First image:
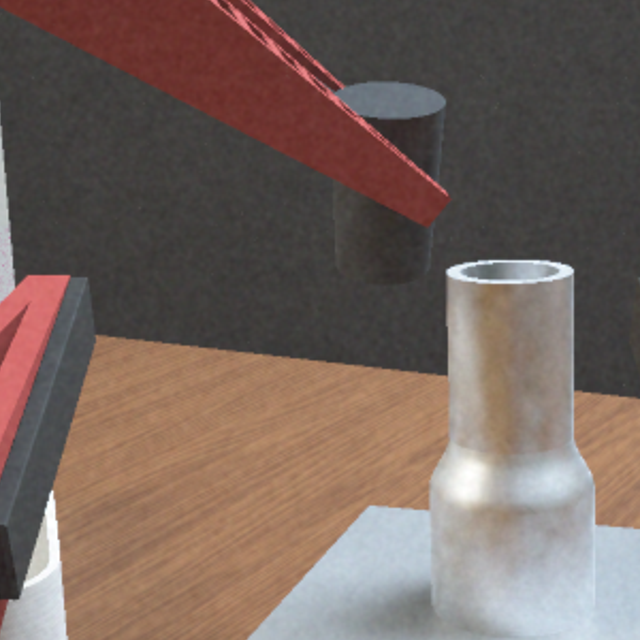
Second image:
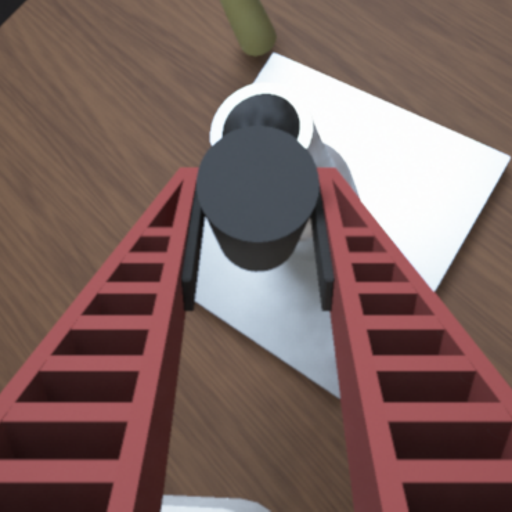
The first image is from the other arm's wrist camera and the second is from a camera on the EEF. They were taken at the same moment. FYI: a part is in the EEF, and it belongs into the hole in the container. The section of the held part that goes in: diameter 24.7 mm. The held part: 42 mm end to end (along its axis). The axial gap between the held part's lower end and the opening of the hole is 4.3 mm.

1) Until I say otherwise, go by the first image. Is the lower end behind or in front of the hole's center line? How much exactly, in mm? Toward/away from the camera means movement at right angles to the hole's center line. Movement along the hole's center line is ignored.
In front, 10.5 mm

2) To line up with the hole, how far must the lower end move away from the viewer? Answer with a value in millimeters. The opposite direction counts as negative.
+10.5

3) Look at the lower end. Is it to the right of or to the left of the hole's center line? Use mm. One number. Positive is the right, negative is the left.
-31.3

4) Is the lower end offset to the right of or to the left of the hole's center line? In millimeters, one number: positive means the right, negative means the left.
-31.3

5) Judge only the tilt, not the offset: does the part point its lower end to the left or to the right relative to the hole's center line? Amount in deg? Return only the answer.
Left, 4 degrees

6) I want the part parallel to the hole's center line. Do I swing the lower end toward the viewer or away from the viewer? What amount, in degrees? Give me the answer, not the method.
Toward, 15 degrees

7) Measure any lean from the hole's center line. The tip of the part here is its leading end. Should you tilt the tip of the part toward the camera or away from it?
toward

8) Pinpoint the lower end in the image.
[382, 264]

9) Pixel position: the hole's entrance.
[509, 271]

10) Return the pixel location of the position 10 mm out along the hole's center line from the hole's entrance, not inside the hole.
[509, 231]

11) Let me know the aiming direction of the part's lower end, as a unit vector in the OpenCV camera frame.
[-0.03, 0.89, 0.46]

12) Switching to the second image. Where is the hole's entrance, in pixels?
[260, 129]

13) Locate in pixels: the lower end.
[257, 231]

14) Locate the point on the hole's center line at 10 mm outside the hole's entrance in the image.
[251, 115]

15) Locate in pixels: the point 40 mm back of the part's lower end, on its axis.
[257, 184]

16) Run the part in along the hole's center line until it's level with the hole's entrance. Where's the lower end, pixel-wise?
[261, 235]

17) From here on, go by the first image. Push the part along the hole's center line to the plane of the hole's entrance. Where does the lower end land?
[383, 281]
